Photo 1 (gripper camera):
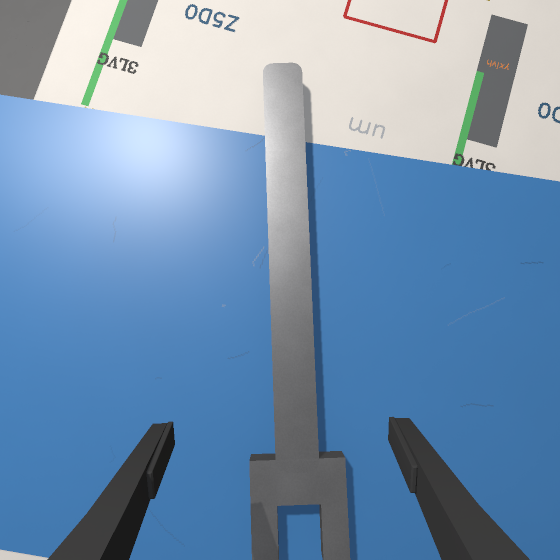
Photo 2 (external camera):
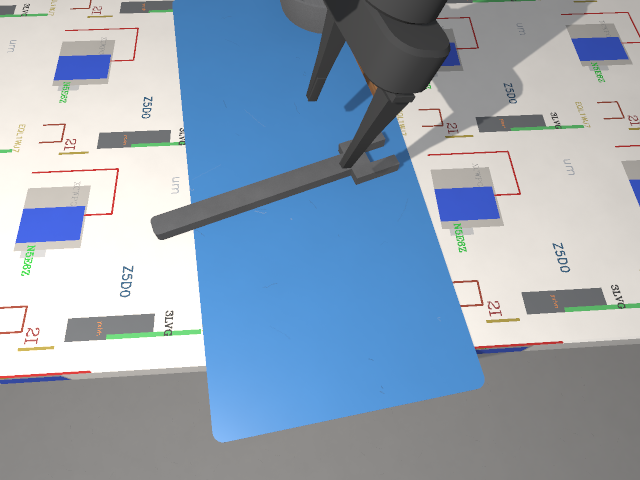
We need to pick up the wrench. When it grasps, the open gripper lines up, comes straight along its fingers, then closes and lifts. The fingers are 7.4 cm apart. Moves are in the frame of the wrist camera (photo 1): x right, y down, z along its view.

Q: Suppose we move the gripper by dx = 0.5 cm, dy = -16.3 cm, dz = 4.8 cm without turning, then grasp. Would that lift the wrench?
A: No

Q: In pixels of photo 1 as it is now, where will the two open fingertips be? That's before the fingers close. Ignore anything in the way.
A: [209, 37] and [372, 34]

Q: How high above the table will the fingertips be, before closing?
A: 5.4 cm
